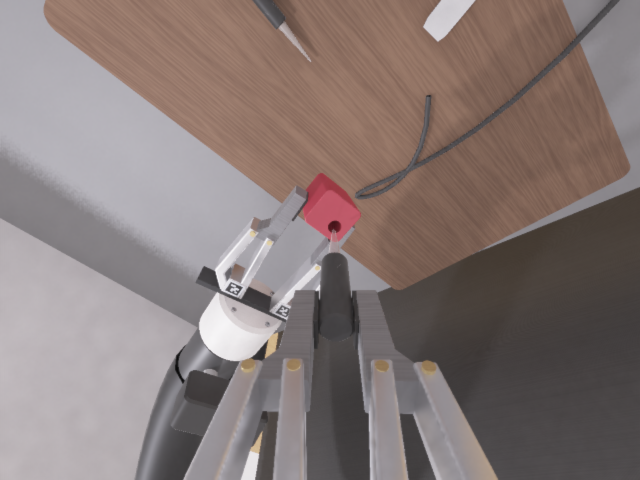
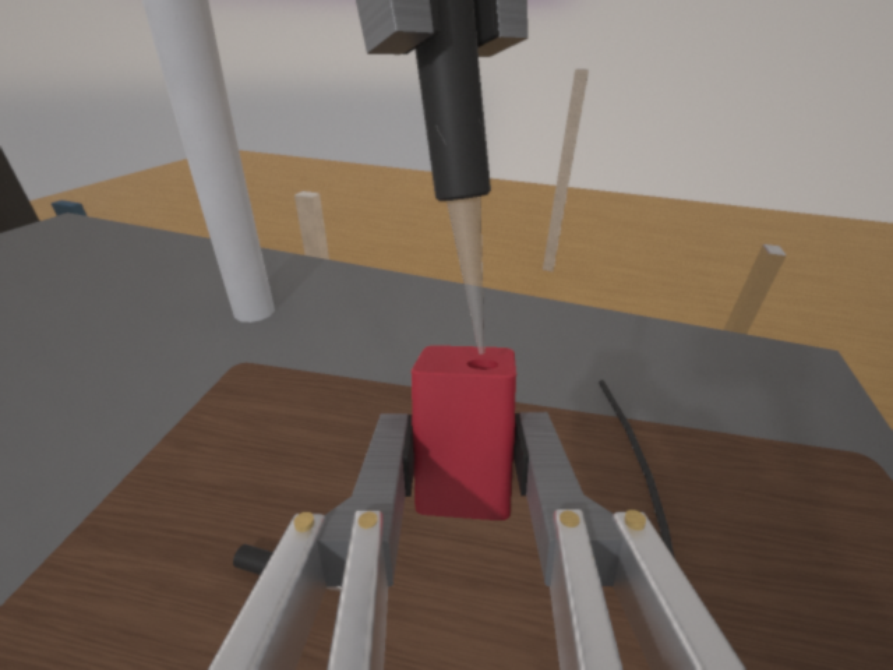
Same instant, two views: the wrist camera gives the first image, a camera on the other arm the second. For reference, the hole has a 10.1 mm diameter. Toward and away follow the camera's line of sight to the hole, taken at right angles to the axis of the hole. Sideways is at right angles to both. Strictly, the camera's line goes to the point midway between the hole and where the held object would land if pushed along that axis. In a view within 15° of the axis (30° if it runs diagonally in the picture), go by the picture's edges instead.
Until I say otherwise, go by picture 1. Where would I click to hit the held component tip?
[333, 230]
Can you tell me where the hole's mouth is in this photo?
[334, 226]
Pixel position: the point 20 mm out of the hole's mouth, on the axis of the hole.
[339, 238]
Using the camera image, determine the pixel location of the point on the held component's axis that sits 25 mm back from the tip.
[334, 246]
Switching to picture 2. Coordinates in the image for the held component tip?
[481, 353]
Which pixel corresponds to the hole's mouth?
[482, 364]
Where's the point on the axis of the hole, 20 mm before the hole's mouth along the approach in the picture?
[483, 302]
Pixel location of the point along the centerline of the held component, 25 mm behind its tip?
[472, 274]
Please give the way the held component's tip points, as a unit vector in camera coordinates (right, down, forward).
[0.13, 0.93, 0.34]
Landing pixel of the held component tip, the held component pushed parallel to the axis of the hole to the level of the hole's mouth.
[481, 366]
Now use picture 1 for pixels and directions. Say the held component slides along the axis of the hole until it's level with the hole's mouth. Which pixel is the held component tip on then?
[332, 228]
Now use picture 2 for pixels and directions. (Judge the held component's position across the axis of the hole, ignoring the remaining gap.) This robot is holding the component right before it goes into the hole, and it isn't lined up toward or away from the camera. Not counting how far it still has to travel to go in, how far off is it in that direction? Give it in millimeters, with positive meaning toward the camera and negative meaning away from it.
+1.7 mm
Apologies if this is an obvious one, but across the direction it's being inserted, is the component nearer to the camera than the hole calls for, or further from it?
nearer
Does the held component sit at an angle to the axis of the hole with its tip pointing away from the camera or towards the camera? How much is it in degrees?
5.3° away
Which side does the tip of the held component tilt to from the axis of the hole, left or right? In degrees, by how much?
7.1° right
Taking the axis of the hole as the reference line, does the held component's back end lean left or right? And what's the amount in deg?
7.1° left
